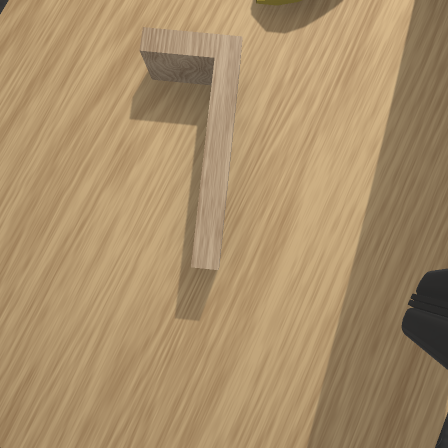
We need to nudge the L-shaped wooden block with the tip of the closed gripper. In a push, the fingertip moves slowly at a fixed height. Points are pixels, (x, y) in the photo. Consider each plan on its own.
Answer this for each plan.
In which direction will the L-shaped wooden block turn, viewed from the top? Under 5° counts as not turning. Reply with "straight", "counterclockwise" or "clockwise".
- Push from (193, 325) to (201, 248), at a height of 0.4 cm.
straight
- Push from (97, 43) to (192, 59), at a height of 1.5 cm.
clockwise
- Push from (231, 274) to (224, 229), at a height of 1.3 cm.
straight
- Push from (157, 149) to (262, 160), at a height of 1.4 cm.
counterclockwise
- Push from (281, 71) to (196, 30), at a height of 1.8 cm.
counterclockwise
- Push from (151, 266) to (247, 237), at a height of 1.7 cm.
counterclockwise
